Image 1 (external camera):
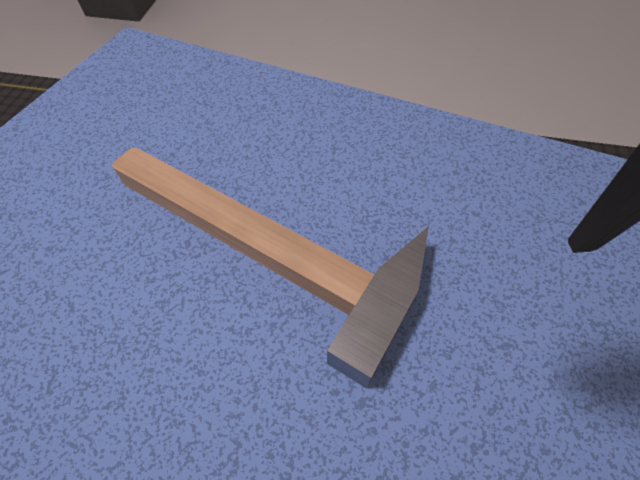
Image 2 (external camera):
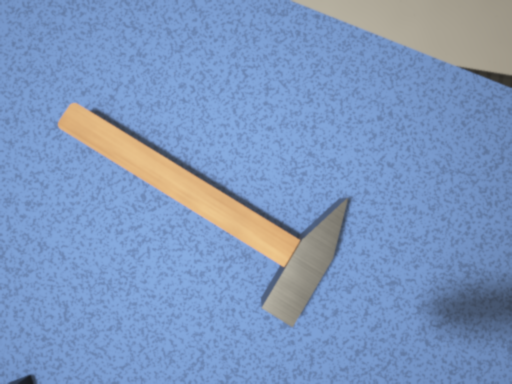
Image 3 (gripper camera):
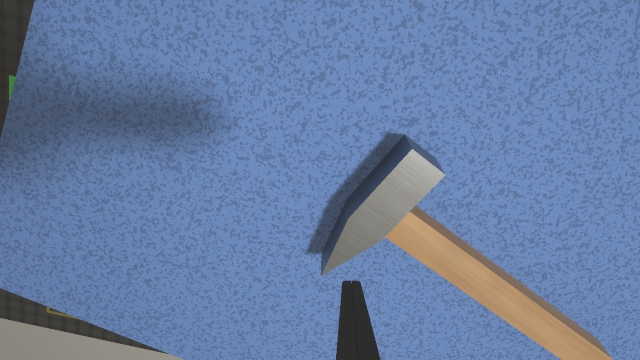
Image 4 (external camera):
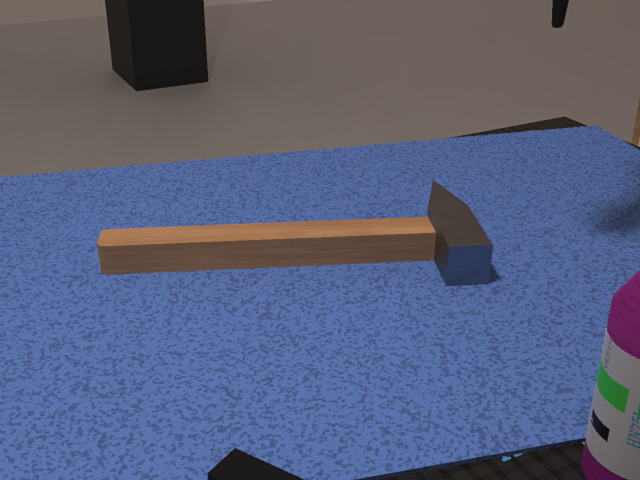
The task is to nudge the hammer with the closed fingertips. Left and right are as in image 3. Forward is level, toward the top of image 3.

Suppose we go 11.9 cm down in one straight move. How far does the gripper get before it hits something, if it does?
All the way
